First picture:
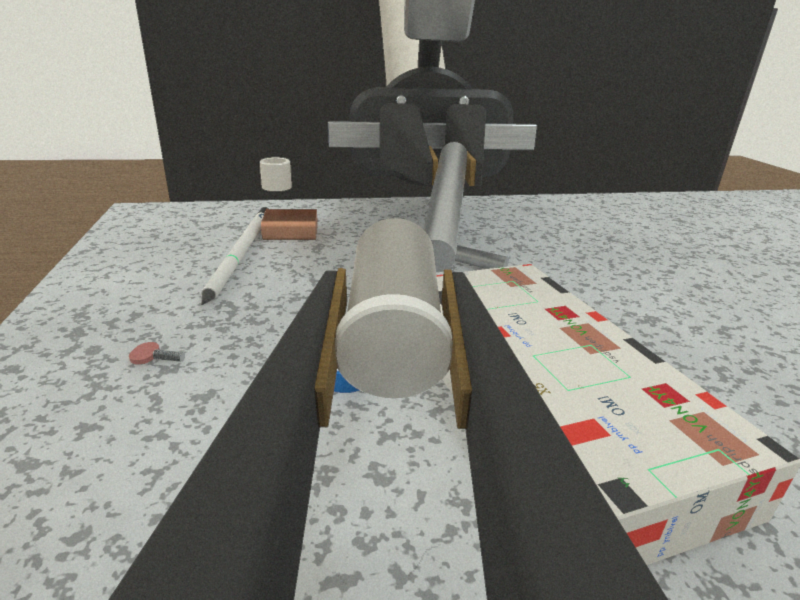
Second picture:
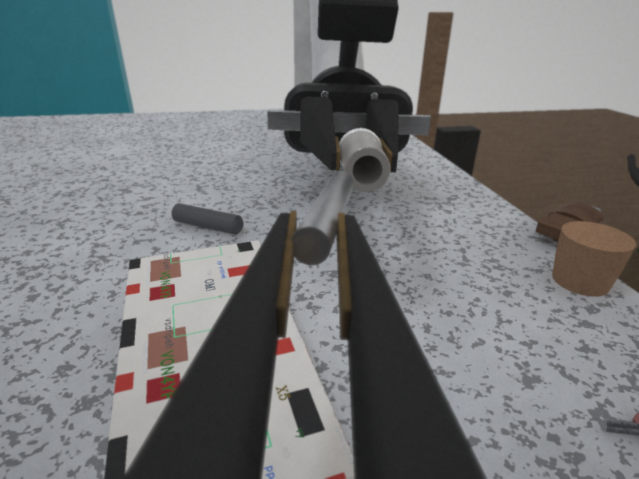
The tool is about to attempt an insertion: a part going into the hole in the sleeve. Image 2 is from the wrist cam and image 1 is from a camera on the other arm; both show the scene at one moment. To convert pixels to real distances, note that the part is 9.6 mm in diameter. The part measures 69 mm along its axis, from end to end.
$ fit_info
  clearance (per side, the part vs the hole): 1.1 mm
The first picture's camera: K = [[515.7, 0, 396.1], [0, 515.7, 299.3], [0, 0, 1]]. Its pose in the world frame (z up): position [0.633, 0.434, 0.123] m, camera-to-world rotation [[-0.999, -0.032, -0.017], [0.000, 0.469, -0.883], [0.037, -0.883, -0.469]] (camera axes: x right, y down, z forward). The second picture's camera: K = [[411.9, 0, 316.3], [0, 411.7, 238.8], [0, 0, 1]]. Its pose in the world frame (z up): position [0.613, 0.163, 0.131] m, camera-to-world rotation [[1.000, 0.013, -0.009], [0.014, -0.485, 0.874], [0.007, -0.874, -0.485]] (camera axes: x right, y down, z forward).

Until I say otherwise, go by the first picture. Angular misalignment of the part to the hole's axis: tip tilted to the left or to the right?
Left

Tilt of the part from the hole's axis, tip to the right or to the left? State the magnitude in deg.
9° left

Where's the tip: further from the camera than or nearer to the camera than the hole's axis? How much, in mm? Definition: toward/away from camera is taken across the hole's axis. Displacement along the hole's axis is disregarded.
5 mm further

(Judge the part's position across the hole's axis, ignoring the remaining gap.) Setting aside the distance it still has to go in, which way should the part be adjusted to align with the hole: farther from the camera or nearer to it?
Nearer

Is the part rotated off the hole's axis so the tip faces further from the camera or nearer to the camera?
Further

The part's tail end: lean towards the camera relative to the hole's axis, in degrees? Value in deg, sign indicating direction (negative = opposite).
3
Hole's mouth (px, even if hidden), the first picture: (394, 252)
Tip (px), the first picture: (436, 256)
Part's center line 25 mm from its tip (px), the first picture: (444, 211)
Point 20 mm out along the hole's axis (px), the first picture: (395, 218)
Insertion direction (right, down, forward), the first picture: [0.00, 0.55, -0.84]
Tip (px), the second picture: (341, 183)
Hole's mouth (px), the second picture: (367, 170)
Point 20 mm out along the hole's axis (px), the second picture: (373, 184)
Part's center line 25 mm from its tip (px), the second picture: (333, 199)
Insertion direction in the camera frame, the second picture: [0.01, -0.40, 0.92]
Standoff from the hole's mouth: 6 mm
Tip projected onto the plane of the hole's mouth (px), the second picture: (340, 179)
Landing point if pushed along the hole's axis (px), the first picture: (437, 268)
